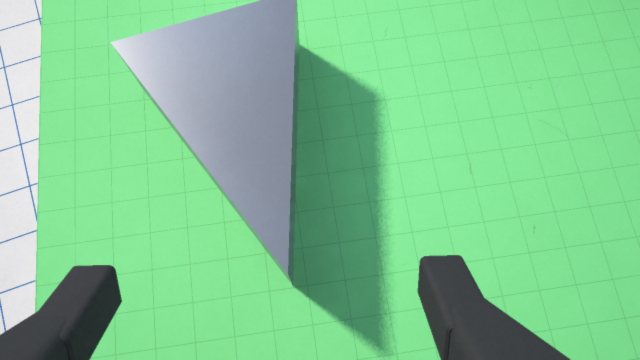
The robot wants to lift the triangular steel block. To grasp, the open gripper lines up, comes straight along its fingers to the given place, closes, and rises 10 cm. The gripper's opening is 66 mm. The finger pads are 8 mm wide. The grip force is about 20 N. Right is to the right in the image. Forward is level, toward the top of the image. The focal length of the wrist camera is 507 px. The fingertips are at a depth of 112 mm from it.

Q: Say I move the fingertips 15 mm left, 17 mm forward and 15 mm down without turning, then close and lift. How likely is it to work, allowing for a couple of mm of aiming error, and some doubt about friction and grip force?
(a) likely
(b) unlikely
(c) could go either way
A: c
